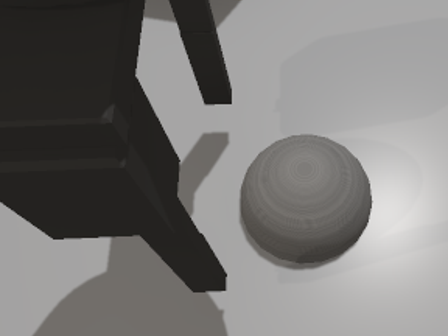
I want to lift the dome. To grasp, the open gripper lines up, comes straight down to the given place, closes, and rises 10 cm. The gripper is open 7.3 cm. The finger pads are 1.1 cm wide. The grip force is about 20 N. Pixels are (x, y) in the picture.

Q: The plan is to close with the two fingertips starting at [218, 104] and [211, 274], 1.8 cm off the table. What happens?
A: The fingers miss it, and close on air.
